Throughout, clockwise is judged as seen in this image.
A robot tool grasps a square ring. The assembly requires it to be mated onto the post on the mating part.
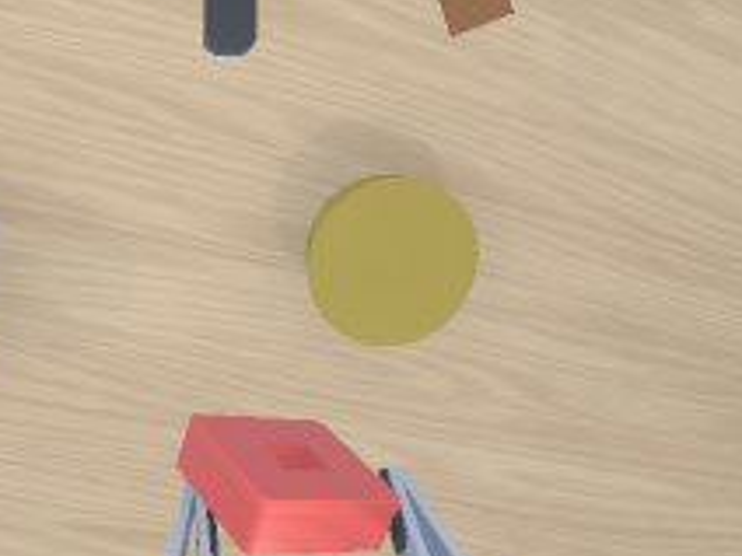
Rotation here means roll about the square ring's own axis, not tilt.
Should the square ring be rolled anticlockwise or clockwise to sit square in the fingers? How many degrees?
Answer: 22 degrees clockwise

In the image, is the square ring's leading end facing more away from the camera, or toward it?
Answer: Toward
